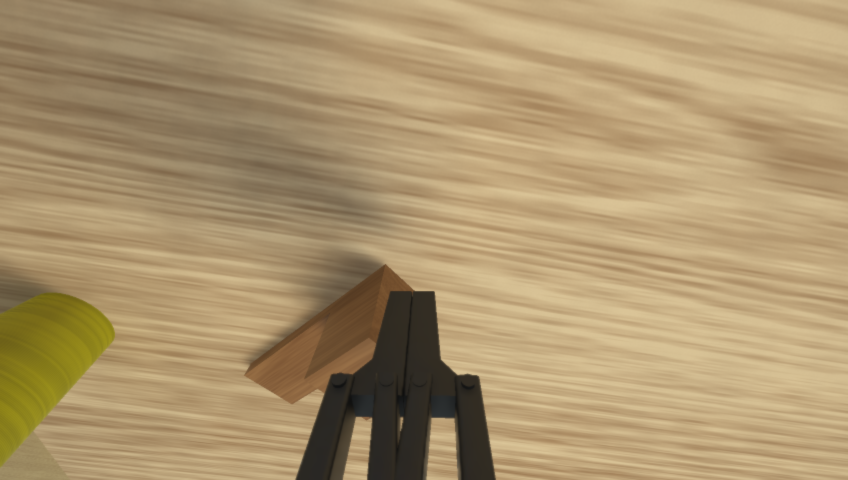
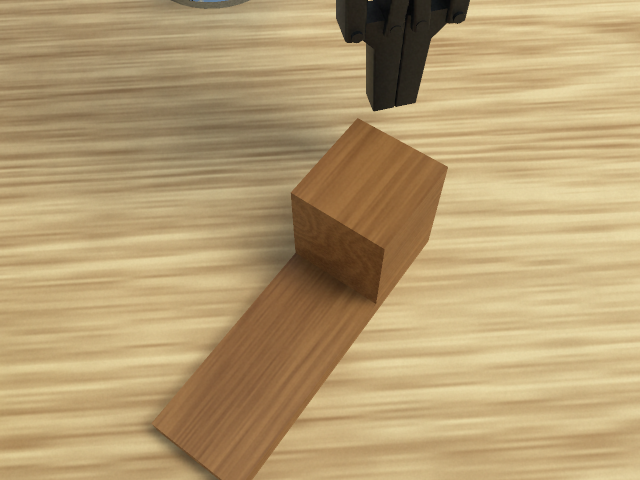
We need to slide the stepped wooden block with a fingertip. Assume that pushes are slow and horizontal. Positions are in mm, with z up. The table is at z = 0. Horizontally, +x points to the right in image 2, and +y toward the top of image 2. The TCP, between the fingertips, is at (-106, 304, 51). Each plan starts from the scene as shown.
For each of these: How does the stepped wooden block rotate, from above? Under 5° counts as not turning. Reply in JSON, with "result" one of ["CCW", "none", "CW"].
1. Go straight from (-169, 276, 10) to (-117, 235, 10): {"result": "CW"}
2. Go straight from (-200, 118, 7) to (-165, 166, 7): {"result": "none"}
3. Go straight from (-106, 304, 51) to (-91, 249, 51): {"result": "CW"}
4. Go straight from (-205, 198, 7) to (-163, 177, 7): {"result": "CCW"}
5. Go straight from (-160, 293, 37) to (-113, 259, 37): {"result": "CW"}
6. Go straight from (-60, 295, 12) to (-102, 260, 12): {"result": "none"}
